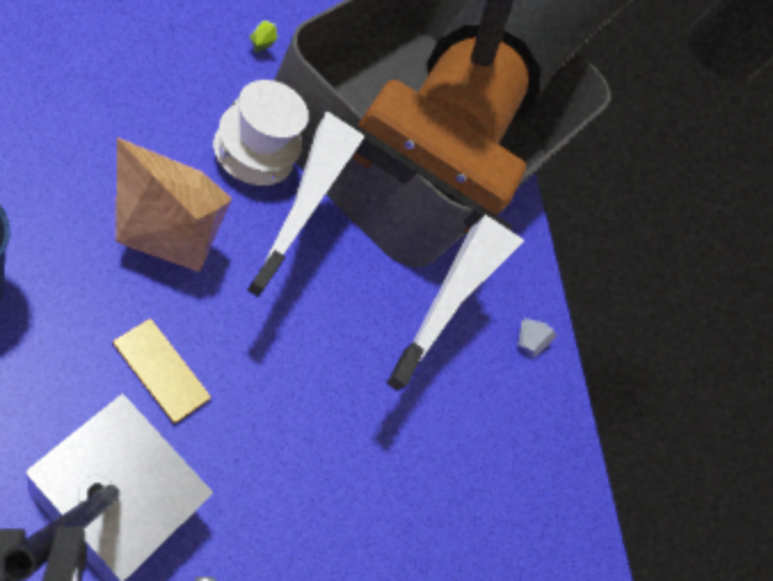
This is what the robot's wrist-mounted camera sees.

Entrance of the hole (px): (96, 493)
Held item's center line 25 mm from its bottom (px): (100, 501)
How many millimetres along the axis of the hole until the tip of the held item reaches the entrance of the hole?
Can't tell exactly when looking along the axis: roughly 0 to 15 mm. A look from the side would settle it.
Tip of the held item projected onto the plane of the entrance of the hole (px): (109, 496)
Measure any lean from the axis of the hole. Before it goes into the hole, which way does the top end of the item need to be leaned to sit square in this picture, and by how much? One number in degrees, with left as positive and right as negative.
-14°
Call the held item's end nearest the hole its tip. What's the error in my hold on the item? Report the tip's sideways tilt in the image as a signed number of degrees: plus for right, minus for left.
14°
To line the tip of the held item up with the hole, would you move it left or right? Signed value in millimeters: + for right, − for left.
-5
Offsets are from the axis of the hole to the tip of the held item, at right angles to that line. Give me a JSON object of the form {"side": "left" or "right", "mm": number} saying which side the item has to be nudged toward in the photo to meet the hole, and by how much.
{"side": "left", "mm": 5}
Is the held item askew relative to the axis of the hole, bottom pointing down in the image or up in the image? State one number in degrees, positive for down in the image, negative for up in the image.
-18
